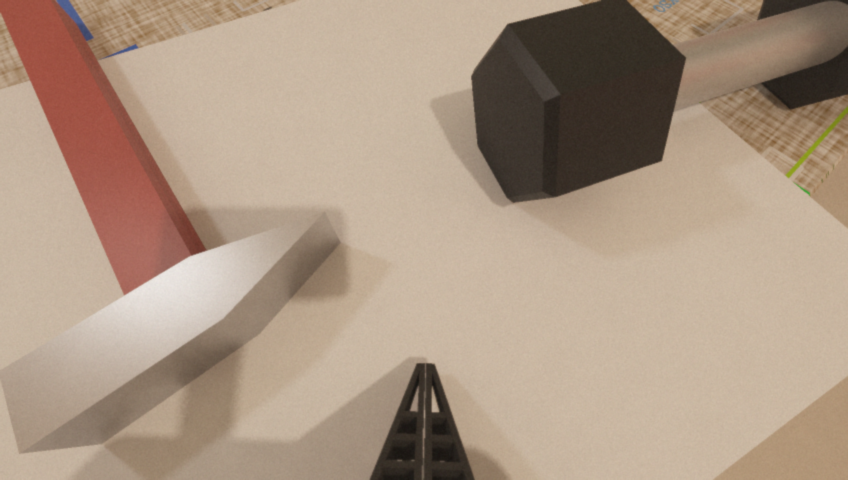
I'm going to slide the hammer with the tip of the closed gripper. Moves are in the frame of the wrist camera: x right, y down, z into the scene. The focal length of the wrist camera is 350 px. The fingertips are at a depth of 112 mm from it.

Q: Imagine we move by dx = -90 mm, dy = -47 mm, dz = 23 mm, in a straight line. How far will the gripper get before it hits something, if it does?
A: About 52 mm

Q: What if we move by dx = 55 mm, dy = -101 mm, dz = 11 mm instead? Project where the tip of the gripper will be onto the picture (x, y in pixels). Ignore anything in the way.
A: (581, 70)

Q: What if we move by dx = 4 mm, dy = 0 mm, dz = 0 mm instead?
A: (438, 368)
